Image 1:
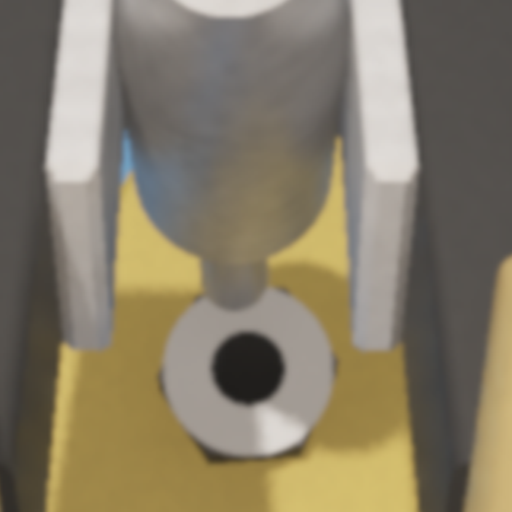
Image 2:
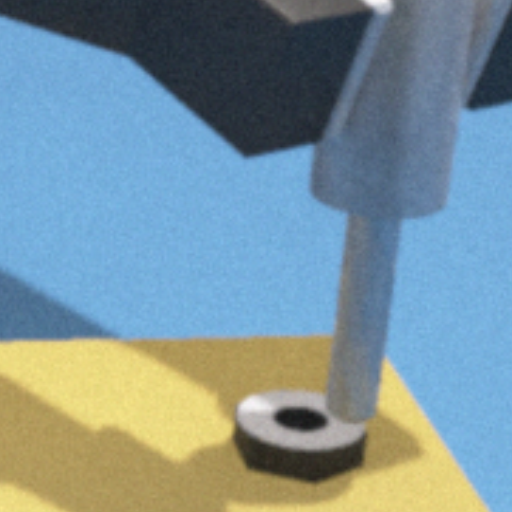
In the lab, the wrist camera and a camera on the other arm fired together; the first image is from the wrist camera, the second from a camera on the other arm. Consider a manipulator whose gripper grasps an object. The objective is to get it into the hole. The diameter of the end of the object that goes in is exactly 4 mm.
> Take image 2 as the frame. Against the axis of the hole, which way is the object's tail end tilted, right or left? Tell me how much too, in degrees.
0°
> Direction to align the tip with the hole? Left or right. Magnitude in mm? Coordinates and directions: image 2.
4 mm left
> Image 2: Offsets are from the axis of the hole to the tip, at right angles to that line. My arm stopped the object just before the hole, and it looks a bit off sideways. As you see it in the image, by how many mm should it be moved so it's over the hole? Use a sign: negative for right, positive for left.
+4 mm
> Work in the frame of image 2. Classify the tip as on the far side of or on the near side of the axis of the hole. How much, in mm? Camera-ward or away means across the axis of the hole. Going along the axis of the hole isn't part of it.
3 mm to the near side
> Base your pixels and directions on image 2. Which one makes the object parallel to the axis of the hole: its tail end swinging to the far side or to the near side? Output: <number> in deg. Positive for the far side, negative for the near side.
0
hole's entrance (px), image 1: (248, 368)
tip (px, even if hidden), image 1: (234, 281)
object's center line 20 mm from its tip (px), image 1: (233, 151)
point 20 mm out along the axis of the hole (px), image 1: (251, 255)
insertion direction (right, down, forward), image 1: [0.00, 0.53, 0.85]
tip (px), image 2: (350, 415)
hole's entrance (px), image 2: (300, 419)
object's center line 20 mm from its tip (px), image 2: (381, 167)
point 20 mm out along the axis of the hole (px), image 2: (327, 178)
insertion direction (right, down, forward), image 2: [-0.04, 0.89, 0.45]
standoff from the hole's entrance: 2 mm
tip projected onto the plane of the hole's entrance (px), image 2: (346, 440)
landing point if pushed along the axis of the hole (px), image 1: (234, 292)
